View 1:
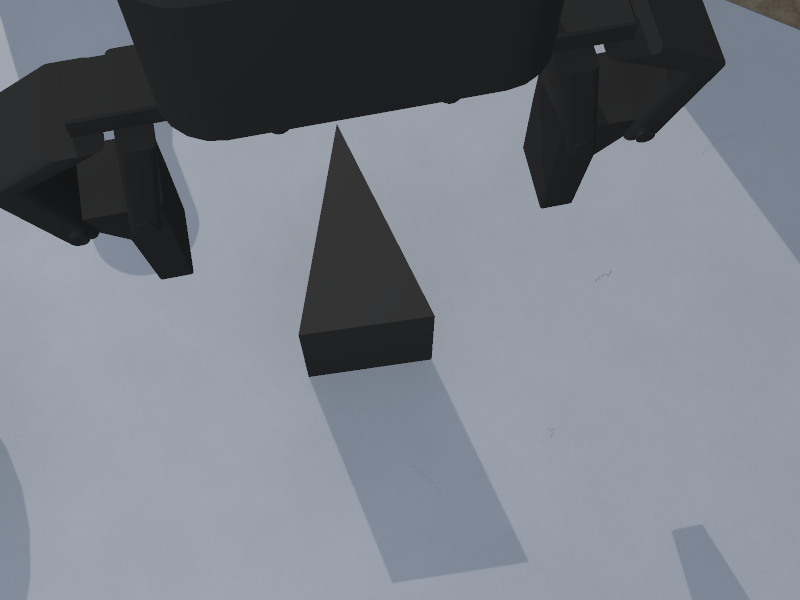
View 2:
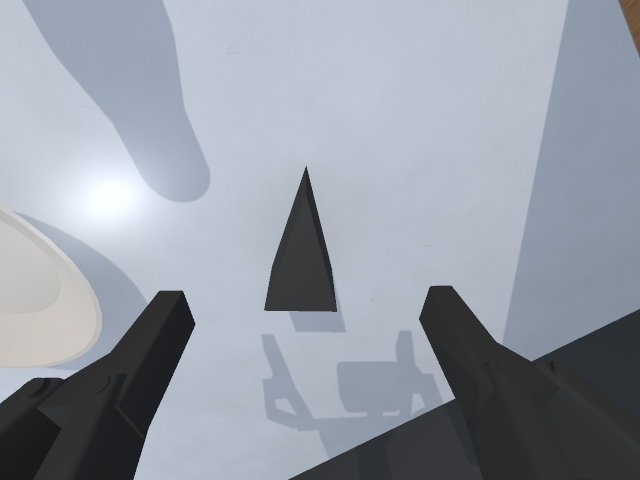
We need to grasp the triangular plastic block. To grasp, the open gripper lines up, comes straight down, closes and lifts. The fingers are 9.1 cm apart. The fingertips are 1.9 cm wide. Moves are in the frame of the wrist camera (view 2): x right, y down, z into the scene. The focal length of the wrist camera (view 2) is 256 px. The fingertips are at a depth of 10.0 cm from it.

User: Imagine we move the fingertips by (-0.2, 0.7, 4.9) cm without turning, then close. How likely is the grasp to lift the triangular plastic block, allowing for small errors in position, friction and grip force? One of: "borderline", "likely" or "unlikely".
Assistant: borderline
